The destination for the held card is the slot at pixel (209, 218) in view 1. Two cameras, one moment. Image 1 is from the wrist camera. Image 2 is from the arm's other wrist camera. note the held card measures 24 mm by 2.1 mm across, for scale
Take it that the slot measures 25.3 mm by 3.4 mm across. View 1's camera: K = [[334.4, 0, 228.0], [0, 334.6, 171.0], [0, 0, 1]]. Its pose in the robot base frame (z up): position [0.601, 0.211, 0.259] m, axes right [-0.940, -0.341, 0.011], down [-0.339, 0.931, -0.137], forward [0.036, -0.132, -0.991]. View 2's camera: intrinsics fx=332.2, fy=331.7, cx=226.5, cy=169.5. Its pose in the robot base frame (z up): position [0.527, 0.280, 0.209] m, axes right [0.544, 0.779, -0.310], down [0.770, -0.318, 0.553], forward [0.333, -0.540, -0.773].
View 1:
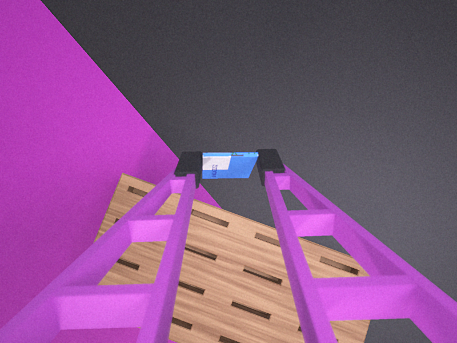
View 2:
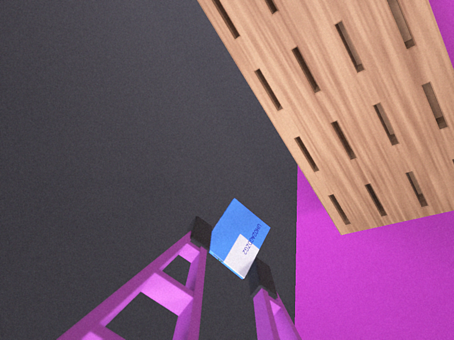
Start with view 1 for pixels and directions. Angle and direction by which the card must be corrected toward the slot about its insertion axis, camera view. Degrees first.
22° clockwise

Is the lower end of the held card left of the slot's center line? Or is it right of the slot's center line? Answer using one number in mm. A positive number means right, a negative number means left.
10.2

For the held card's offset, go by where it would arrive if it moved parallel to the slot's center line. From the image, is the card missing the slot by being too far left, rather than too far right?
No

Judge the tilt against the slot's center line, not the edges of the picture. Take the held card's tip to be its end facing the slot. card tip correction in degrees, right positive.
4

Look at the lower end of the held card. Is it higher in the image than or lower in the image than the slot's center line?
Higher

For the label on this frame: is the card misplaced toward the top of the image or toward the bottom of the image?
Top

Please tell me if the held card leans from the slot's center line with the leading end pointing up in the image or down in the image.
Down

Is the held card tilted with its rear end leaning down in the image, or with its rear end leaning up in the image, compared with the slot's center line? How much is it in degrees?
Up, 10 deg

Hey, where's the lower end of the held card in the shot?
(225, 176)

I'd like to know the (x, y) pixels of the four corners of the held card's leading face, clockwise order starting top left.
(202, 175), (248, 174), (248, 178), (202, 178)

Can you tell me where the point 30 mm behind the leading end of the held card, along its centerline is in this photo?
(230, 156)

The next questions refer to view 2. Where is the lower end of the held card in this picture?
(251, 213)

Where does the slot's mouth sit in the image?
(306, 155)

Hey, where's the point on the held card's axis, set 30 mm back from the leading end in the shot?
(224, 258)

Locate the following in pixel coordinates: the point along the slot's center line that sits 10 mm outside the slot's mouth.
(304, 164)

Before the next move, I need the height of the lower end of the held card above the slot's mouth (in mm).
45.3 mm

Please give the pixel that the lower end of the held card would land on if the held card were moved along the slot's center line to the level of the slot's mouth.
(270, 165)

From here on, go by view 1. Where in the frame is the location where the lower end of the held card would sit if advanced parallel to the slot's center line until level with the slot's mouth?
(225, 184)

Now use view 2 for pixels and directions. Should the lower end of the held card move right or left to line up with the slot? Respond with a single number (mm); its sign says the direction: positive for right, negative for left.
18.8

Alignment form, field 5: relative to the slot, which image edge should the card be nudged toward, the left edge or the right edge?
Right edge
